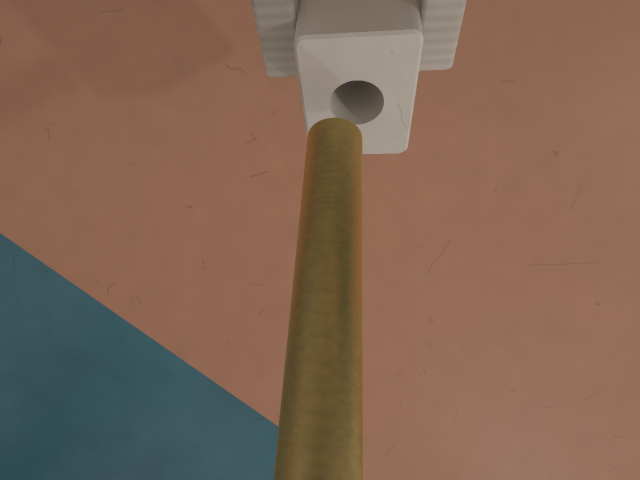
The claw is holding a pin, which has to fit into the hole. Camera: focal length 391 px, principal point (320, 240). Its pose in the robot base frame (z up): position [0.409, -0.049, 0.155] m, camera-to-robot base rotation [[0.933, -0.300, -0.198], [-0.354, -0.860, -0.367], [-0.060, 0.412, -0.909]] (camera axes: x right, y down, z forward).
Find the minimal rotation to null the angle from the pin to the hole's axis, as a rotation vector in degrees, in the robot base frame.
[0, 0, 0]

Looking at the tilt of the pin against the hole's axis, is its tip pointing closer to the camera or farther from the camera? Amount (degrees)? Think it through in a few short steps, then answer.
Tip at (334, 139)
50 mm back along its center line: (319, 444)
If it were straight, that would be at (322, 444)
The difference has a component of 0.2 px closer to the camera
At about 0.68 px/mm, that's 0.2 / 0.68 = 0.3 mm
Its back end leans asin(0.3 / 50) = 0° that way
Answer: 0 deg

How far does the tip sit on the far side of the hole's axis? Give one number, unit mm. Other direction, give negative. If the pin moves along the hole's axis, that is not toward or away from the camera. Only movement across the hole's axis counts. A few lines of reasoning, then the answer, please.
Tip at (334, 139), hole at (356, 103)
Gap along the axis ≈ 8.2 mm
Pushed straight in, it lands at (335, 108)
Its miss has a component of 5.0 px farther from the camera
Scale that way ≈ 4.18 px/mm
Offset = 5.0 / 4.18 = 1.2 mm
Answer: 1.2

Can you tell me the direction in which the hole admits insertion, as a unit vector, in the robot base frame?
[0.20, 0.53, -0.82]

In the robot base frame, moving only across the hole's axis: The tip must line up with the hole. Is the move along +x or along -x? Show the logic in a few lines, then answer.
Move right ≈ 4.0 mm, along [0.94, -0.35, 0.00]
Move farther from the camera ≈ -1.2 mm, along [-0.28, -0.77, -0.57]
x: 4.0 × 0.94 + -1.2 × -0.28 = 4.1 mm
Answer: +x

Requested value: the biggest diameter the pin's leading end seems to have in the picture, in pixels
55 px

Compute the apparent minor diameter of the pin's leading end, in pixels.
40 px

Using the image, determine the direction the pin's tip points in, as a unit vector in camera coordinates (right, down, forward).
[0.05, -0.85, 0.52]
